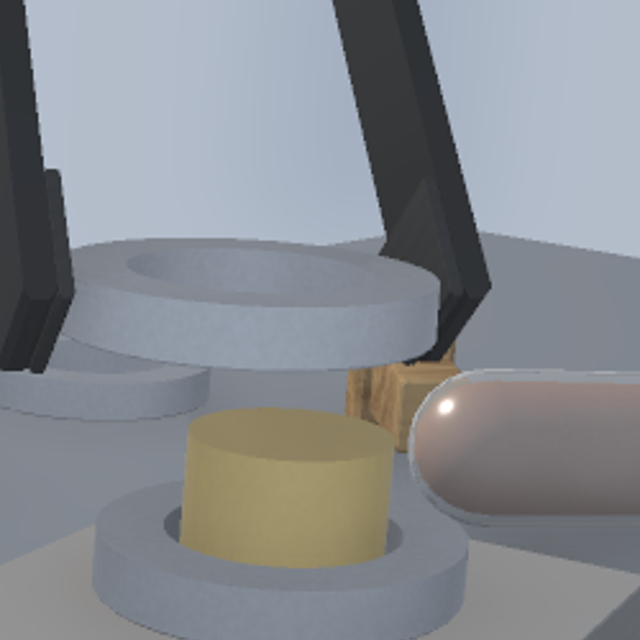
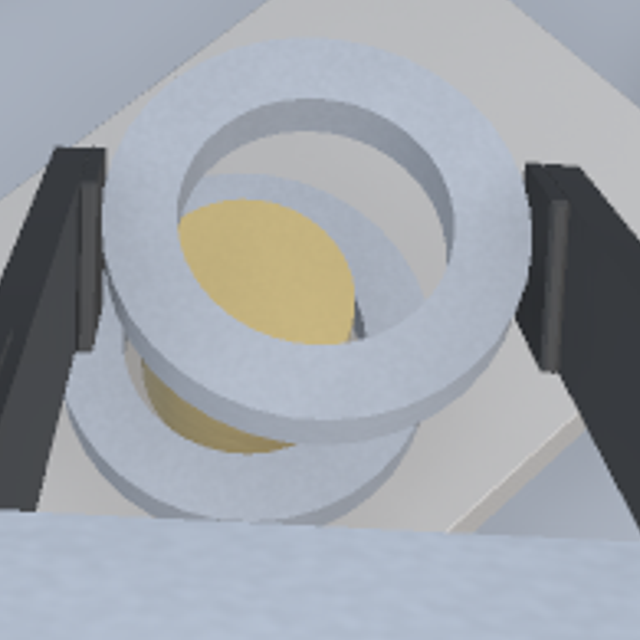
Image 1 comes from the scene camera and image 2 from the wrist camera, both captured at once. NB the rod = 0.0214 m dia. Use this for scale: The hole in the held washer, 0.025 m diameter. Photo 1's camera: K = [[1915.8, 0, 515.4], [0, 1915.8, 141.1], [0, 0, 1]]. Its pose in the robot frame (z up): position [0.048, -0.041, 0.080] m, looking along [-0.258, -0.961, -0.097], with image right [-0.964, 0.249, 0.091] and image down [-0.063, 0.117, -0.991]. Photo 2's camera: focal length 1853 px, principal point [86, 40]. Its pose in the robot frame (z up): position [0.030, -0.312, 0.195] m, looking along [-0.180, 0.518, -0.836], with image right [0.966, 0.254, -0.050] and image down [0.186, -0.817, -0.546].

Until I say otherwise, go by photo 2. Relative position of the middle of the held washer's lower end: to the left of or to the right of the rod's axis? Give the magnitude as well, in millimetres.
Right, 5.8 mm
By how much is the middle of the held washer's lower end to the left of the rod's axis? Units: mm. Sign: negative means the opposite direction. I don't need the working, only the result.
-5.8
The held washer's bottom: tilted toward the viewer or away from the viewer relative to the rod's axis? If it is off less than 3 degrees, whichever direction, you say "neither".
neither
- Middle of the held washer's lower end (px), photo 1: [246, 329]
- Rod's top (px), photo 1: [292, 433]
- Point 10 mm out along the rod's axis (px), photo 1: [300, 339]
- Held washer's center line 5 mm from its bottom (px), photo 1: [249, 281]
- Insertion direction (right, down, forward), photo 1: [-0.09, 0.99, 0.10]
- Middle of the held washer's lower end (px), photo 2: [310, 247]
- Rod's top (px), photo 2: [245, 295]
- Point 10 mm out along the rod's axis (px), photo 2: [248, 249]
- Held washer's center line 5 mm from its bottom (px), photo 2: [314, 222]
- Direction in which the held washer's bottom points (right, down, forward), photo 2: [0.04, 0.54, 0.84]
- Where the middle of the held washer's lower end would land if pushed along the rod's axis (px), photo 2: [305, 298]
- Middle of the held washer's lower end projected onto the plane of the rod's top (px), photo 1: [238, 434]
